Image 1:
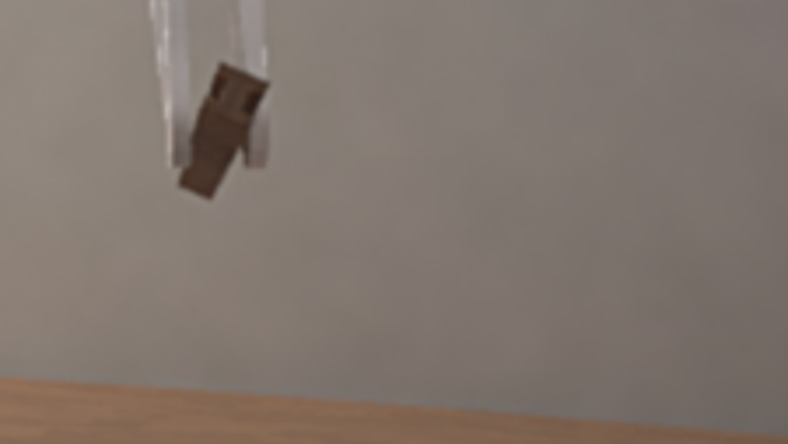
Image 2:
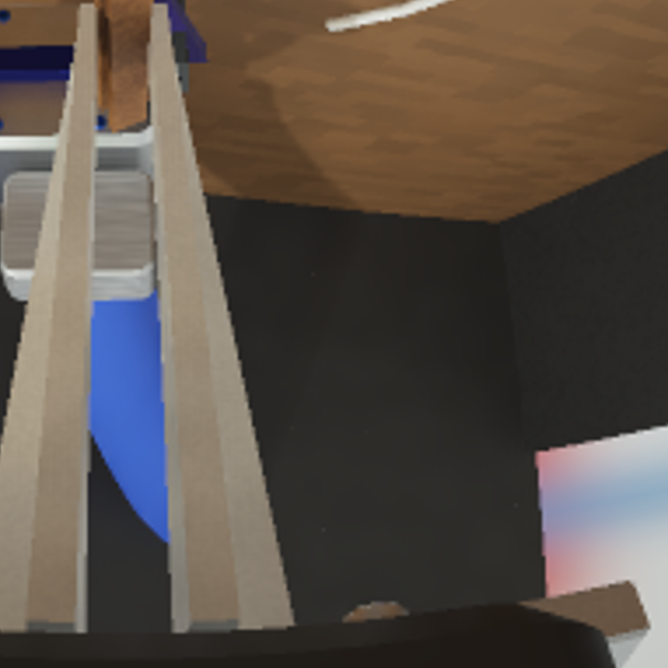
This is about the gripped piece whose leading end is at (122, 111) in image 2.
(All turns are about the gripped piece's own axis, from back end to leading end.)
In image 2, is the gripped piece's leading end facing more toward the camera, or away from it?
Away
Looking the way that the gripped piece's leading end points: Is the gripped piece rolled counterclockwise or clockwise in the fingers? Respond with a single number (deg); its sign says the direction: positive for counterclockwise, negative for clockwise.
24
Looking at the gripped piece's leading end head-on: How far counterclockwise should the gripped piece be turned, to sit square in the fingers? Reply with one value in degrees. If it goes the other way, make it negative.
24
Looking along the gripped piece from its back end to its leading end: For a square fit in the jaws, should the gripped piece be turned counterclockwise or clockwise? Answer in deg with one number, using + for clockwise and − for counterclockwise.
24
